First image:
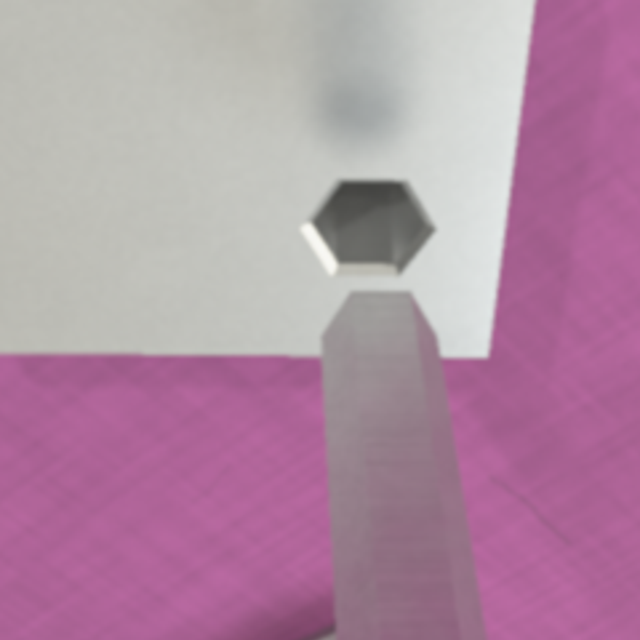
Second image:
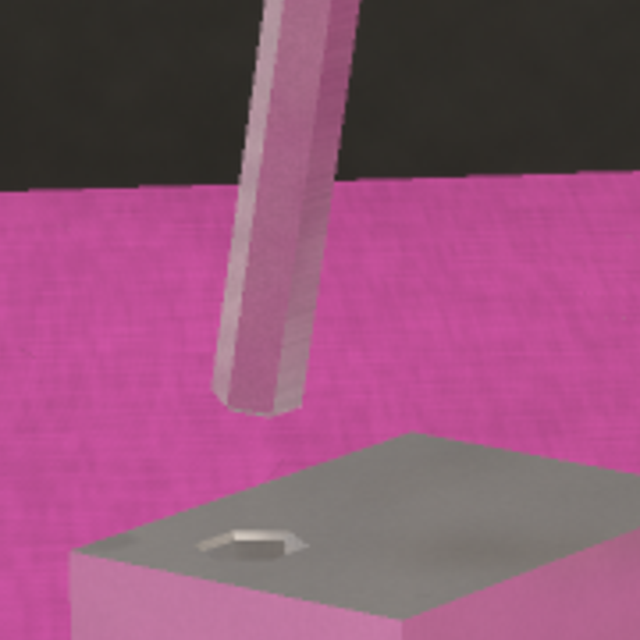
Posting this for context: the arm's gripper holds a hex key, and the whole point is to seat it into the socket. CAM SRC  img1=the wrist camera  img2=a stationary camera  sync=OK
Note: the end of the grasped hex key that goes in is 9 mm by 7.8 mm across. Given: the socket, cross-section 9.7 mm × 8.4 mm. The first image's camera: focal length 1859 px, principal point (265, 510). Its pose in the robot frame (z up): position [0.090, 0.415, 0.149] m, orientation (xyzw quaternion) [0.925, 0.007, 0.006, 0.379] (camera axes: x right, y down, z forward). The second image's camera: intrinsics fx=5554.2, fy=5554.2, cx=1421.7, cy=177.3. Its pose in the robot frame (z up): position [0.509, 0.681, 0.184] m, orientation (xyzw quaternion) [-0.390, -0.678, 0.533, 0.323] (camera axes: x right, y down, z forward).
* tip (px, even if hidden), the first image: (378, 333)
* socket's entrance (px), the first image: (368, 228)
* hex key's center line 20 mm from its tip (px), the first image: (393, 471)
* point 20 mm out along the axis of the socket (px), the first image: (381, 386)
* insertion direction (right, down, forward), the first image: [-0.01, -0.70, 0.71]
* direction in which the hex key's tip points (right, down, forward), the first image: [0.00, -0.55, 0.83]
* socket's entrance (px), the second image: (251, 545)
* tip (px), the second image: (255, 402)
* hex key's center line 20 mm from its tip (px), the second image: (282, 213)
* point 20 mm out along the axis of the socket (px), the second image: (246, 350)
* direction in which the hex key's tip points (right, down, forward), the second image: [-0.19, 0.93, 0.30]
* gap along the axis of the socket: 14.9 mm
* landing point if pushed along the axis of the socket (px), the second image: (259, 547)
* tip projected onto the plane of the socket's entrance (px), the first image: (369, 219)

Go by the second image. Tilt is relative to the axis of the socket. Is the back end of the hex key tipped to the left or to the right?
right

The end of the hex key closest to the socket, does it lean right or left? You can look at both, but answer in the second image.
It leans left.

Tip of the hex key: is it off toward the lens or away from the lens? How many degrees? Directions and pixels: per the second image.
Away from the lens, 7°

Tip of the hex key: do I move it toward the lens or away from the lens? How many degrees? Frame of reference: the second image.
Toward the lens, 7°

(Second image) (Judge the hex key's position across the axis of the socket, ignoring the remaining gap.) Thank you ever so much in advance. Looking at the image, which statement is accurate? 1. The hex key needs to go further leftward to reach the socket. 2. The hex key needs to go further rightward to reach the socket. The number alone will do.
1

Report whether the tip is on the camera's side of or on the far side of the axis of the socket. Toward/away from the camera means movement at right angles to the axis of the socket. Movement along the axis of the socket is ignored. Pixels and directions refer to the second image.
camera's side

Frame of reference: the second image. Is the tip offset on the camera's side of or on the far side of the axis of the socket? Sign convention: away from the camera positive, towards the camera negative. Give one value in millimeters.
-0.7

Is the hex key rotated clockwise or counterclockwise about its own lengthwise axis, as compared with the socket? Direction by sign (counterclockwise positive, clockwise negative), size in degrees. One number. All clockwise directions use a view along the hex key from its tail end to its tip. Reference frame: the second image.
1

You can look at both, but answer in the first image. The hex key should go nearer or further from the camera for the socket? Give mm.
Further, 1.0 mm.

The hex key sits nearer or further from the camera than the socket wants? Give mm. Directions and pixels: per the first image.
Nearer, 1.0 mm.
